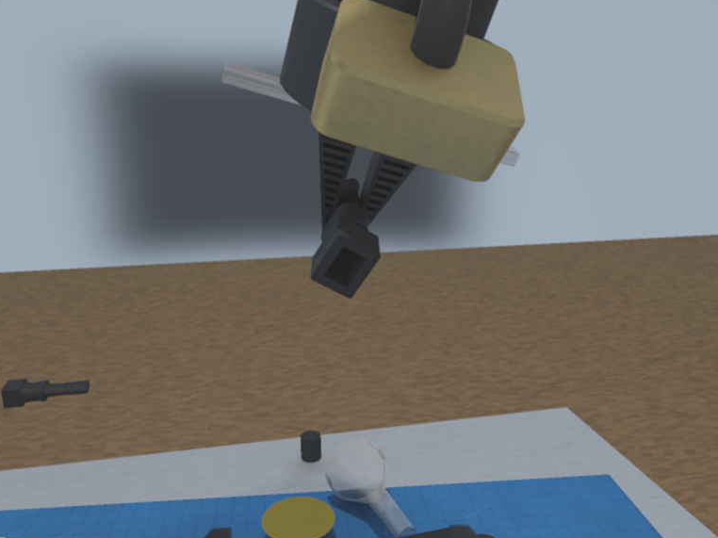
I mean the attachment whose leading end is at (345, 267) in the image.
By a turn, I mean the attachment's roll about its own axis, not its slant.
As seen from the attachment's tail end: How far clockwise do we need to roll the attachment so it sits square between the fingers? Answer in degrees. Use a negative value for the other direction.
15

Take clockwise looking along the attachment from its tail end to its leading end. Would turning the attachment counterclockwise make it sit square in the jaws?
No

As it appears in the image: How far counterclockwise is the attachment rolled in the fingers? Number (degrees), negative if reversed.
-15

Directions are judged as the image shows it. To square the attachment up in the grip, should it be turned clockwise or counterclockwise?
Counterclockwise
